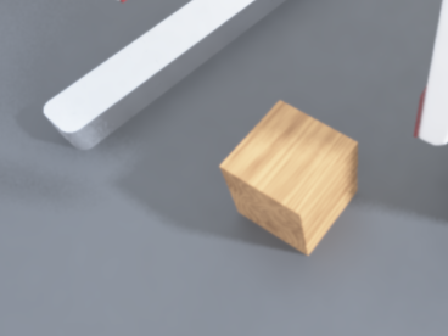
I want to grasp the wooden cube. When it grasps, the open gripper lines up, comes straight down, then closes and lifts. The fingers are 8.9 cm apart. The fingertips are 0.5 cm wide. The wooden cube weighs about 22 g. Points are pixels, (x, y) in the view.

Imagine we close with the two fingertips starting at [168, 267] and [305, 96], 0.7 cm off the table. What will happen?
The fingers miss it, and close on air.
